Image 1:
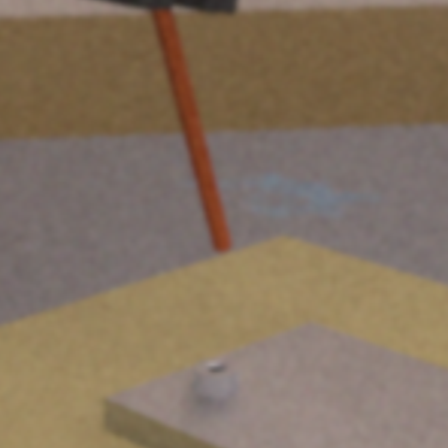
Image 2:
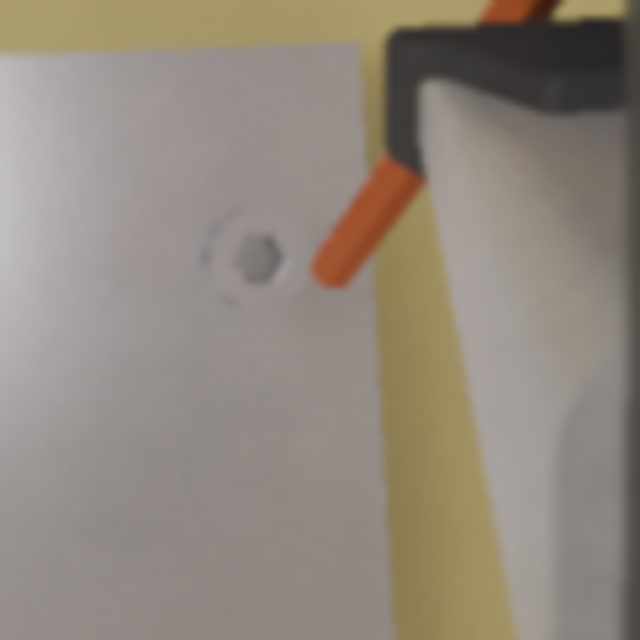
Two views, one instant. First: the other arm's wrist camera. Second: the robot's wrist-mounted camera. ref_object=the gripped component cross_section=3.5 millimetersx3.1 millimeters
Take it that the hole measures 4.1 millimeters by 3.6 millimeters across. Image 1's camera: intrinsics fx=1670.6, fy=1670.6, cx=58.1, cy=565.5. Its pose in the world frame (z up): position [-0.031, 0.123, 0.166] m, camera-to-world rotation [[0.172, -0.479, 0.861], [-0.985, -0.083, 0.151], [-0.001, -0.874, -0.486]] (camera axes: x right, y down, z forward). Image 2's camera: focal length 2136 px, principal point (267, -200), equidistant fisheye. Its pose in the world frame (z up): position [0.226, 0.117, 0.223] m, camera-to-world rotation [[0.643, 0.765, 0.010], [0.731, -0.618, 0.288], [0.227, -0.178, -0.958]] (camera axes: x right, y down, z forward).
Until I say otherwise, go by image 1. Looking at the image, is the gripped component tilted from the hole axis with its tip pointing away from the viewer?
Yes
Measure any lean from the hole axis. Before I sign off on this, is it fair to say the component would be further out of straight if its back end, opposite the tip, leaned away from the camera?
No
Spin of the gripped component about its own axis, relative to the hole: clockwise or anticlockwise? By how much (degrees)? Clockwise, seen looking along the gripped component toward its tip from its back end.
Unclear from this view: somewhere between 14.0 deg clockwise and 16.0 deg anticlockwise. A closer look or another angle would help.
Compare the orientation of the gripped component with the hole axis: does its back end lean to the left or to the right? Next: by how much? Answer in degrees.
14.8 deg left
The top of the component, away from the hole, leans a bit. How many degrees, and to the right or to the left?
14.8° to the left
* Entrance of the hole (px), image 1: (216, 367)
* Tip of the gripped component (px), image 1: (223, 248)
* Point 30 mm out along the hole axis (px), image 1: (224, 208)
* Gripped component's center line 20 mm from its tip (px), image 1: (198, 150)
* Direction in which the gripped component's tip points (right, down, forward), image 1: [0.28, 0.71, 0.65]
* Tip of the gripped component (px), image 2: (331, 269)
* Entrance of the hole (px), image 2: (262, 258)
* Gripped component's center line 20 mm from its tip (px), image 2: (403, 170)
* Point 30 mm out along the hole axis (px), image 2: (358, 272)
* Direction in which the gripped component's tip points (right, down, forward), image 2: [-0.21, 0.52, 0.83]
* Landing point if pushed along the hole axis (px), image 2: (261, 260)
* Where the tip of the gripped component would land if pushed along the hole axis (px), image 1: (217, 367)
